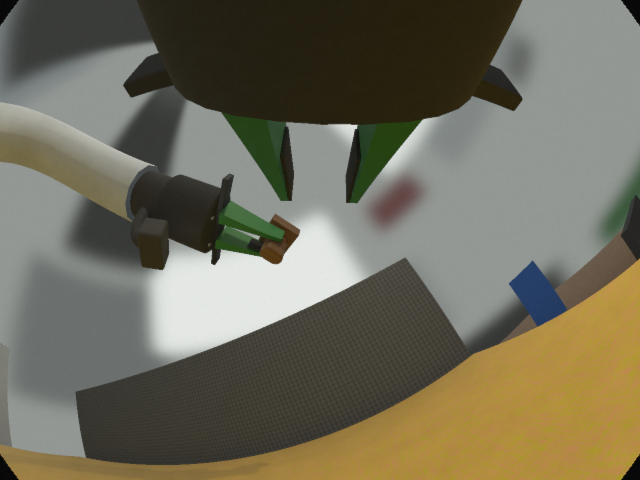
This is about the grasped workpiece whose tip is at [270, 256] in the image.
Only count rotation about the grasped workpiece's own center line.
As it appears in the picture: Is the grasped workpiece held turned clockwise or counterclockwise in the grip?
clockwise
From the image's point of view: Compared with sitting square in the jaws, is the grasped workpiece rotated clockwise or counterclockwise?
clockwise
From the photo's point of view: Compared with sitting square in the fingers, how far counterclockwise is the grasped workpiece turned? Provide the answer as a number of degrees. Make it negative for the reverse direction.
-15
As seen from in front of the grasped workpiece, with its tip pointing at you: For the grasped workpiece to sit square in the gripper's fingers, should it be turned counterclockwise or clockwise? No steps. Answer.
counterclockwise
